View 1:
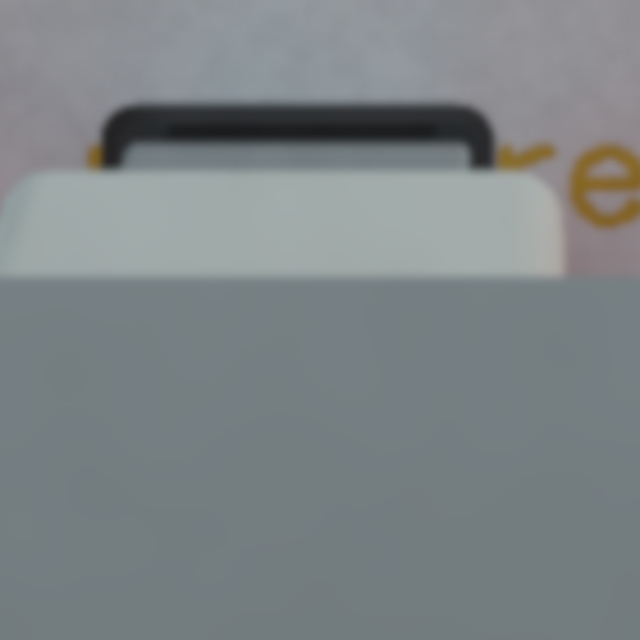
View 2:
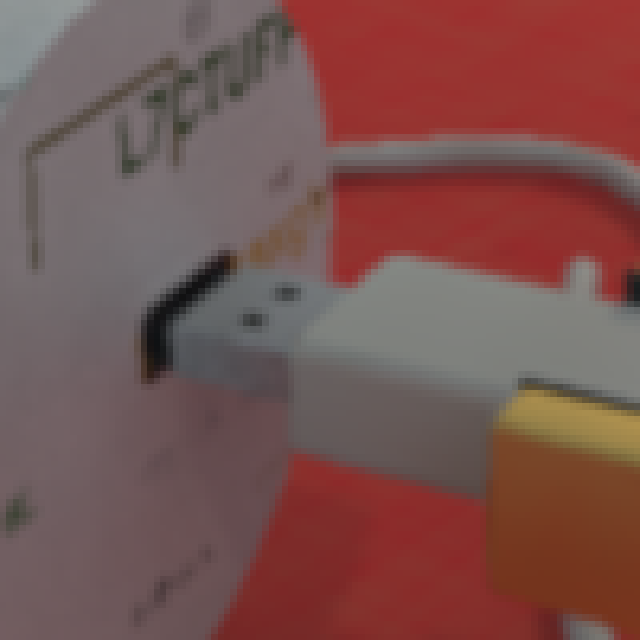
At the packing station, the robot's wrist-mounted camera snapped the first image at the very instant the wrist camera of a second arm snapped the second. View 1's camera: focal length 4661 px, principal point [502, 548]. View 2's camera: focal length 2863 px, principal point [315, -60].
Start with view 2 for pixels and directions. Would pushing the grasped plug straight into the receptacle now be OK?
Yes. It's lined up and straight, so push it straight in.
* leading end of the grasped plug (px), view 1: [298, 203]
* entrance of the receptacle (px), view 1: [298, 192]
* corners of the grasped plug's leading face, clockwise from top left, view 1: [126, 142], [468, 141], [468, 264], [130, 264]
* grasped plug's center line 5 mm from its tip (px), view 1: [292, 246]
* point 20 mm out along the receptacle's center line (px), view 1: [272, 375]
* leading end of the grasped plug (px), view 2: [207, 317]
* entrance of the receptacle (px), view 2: [188, 314]
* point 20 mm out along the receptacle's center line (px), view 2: [415, 369]
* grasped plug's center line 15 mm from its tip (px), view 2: [377, 358]
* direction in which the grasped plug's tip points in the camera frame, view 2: [-0.88, -0.15, 0.45]
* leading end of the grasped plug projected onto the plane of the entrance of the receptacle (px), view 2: [188, 313]
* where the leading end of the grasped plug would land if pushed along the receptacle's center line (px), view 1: [300, 189]
